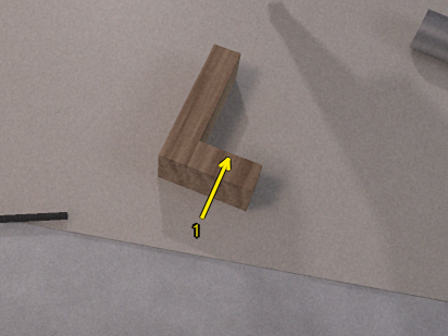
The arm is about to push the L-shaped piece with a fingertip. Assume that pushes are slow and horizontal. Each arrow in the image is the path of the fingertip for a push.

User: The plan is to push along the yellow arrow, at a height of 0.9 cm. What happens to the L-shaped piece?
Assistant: It slides, and turns counterclockwise by about 25° (seen from above).
